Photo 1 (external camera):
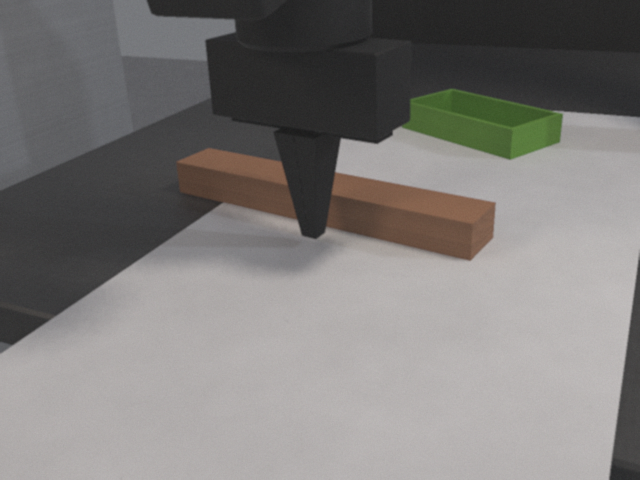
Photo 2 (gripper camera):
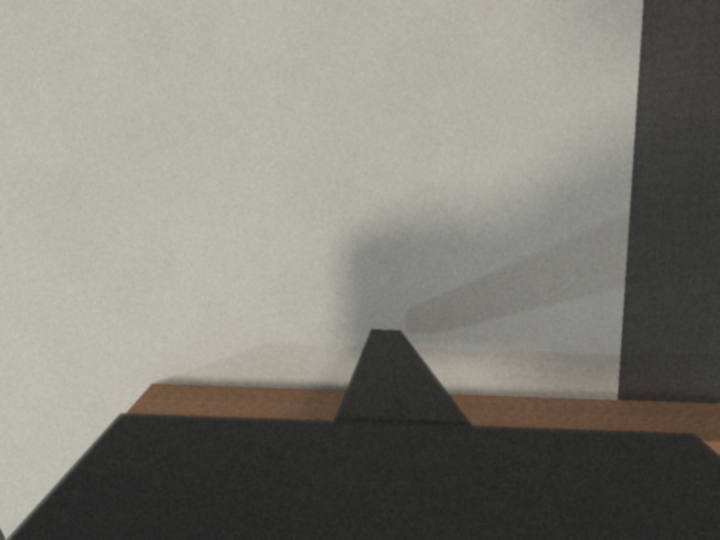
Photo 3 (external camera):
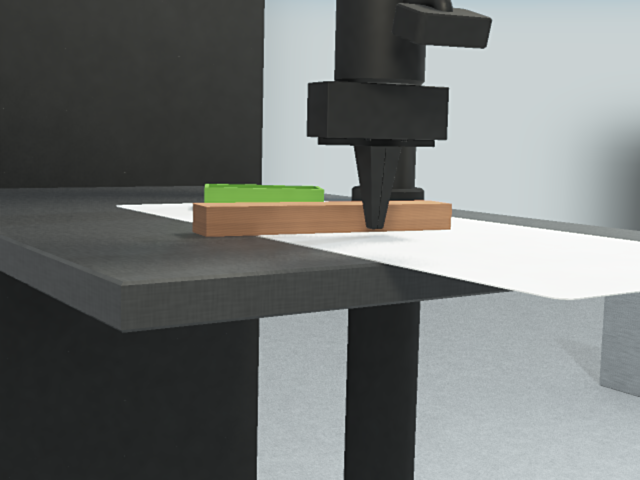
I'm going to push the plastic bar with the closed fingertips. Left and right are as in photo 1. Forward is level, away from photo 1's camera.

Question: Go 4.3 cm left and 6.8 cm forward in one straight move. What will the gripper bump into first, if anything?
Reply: The plastic bar
